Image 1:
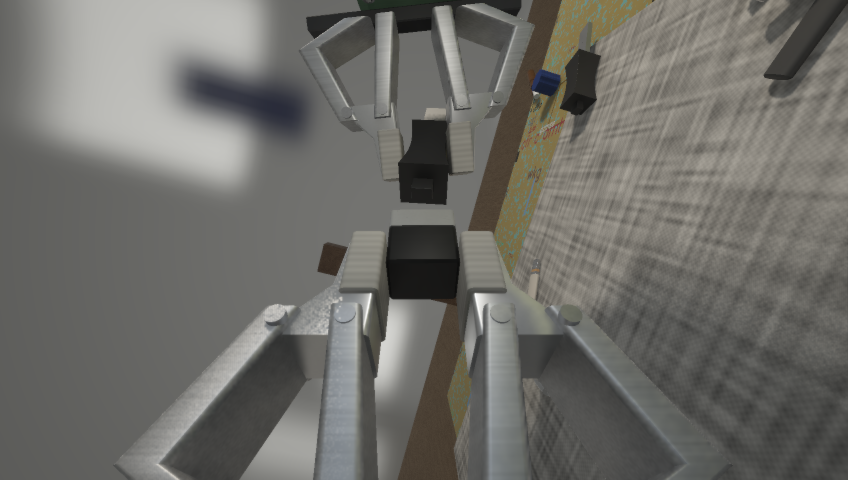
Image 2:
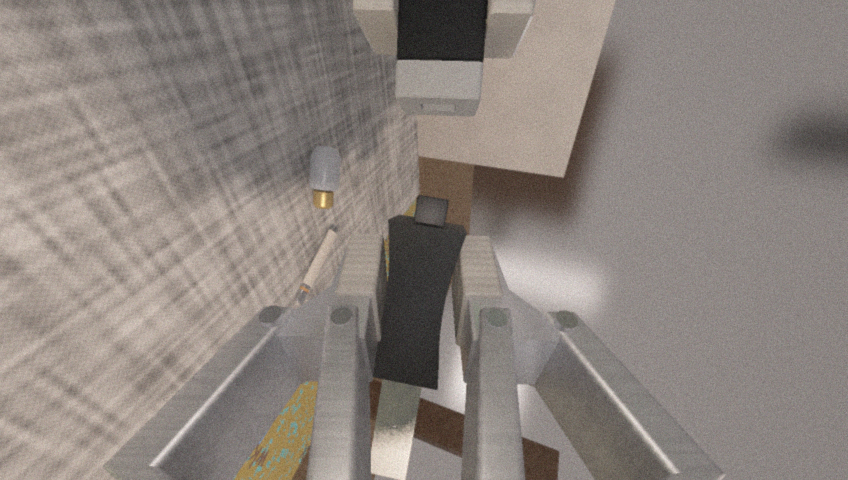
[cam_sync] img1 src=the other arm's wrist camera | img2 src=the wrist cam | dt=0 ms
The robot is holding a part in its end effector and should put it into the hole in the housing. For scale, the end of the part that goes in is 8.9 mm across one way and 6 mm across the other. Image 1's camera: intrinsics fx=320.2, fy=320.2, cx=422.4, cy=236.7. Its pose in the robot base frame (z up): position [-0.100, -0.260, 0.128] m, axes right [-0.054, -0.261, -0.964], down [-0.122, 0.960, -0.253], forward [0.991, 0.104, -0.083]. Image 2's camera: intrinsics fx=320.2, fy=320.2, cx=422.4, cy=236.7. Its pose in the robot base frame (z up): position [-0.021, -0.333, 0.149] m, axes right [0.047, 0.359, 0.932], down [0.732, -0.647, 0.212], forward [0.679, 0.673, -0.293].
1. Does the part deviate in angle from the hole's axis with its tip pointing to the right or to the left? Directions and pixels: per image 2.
right
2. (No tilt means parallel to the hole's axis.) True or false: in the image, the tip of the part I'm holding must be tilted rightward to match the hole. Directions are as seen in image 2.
False
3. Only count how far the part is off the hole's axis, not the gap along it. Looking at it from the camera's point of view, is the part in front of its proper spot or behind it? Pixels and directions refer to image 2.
behind
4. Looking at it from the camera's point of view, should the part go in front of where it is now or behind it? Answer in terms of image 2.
front
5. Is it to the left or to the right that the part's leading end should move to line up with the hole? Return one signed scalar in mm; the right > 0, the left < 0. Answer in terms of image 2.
0
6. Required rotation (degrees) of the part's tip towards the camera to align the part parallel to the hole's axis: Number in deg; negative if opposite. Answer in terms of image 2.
0
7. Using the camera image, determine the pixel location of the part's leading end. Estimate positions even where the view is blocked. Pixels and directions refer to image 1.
(421, 194)
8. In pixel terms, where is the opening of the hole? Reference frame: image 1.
(422, 229)
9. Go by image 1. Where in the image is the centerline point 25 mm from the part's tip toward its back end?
(426, 164)
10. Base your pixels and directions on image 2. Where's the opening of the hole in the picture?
(438, 107)
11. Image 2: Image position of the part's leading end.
(433, 197)
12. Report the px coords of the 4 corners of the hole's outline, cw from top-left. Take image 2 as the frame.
(420, 103), (456, 104), (455, 111), (422, 110)
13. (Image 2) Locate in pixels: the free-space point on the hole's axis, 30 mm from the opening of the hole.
(432, 218)
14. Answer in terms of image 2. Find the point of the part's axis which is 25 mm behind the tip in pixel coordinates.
(419, 280)
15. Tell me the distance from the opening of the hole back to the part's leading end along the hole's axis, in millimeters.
24
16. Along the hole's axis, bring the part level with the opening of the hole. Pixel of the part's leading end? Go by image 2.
(438, 109)
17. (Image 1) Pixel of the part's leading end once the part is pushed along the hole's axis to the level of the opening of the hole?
(422, 233)
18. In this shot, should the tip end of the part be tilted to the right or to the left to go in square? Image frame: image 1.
It should be tilted to the right.
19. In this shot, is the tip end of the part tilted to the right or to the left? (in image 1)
It's tilted to the left.
